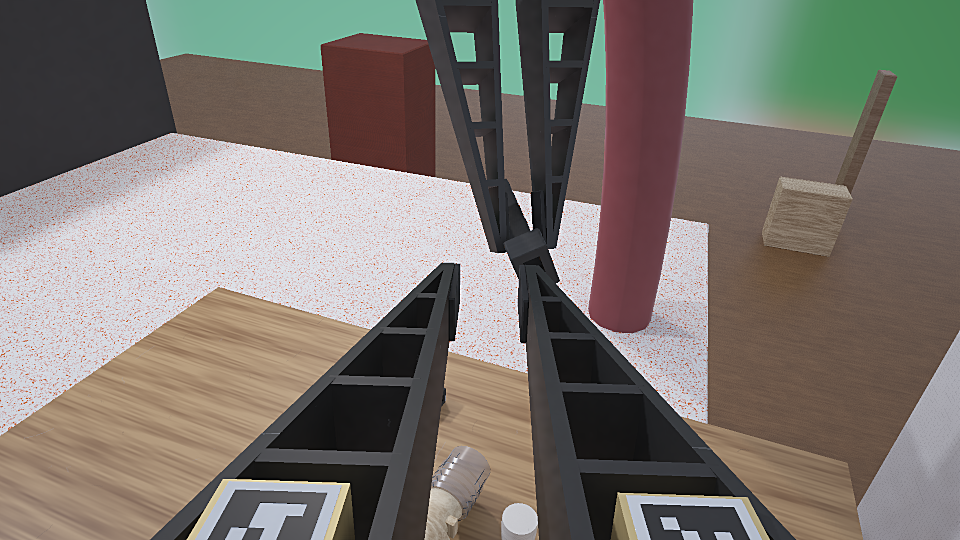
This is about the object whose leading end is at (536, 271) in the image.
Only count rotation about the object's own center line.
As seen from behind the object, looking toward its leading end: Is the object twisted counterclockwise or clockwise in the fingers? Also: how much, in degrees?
24.5° clockwise
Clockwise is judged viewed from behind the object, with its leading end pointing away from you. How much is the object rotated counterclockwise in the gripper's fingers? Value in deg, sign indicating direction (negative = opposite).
-24.5
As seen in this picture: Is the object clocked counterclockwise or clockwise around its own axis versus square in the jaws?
counterclockwise
